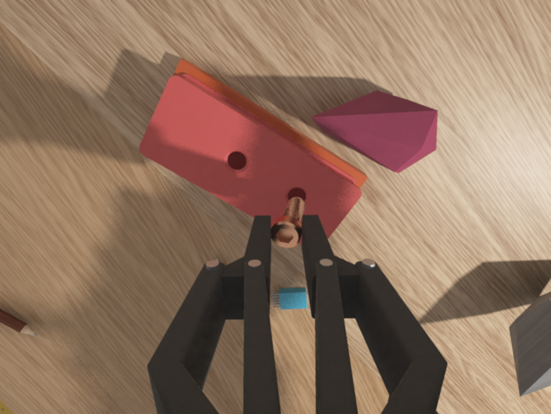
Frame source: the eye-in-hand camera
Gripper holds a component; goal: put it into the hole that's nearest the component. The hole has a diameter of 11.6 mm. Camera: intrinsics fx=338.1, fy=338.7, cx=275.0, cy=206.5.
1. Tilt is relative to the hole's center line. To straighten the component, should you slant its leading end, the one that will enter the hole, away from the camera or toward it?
away

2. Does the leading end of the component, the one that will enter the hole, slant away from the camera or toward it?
toward

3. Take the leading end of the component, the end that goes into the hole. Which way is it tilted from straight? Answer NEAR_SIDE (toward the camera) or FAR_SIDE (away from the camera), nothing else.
NEAR_SIDE

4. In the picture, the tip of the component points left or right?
right

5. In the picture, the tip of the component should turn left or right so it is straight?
left

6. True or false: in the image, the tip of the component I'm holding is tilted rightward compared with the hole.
True
